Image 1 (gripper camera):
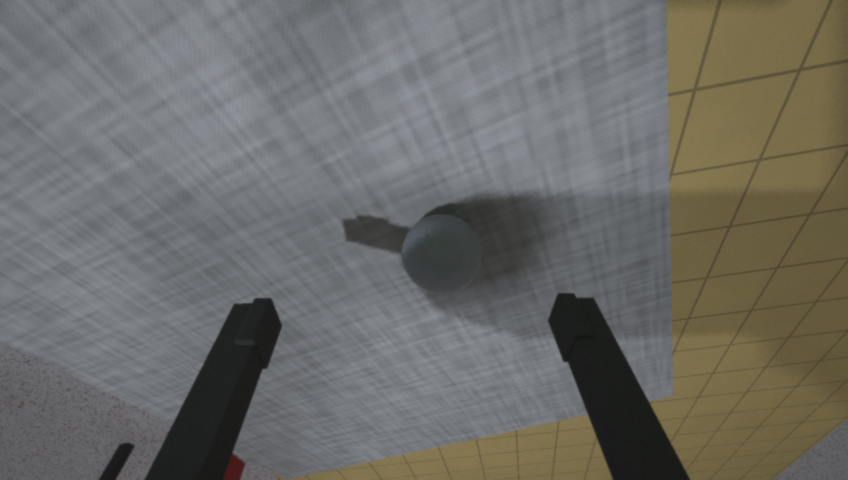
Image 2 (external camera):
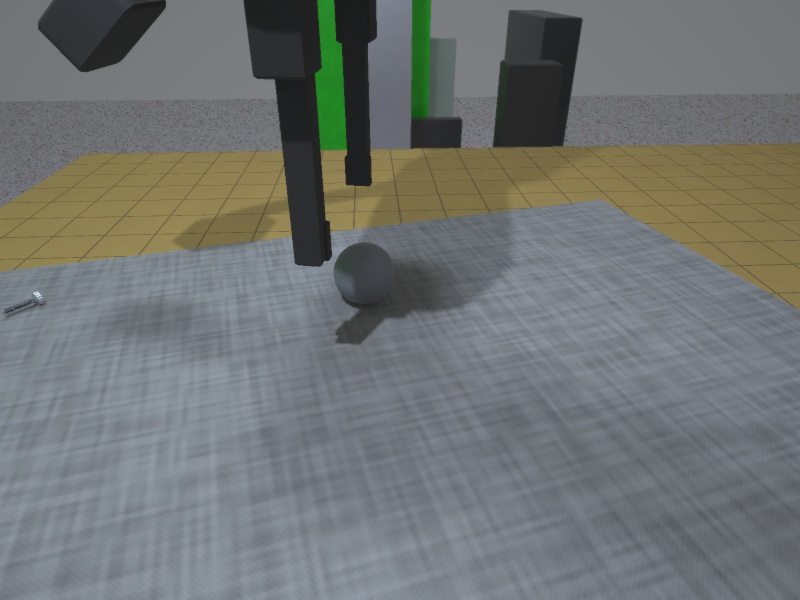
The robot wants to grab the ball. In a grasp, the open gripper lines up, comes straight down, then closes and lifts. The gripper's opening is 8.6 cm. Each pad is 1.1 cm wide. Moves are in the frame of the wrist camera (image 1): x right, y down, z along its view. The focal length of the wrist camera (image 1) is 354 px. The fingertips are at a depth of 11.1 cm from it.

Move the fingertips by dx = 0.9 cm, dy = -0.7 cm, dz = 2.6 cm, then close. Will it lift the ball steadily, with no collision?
No
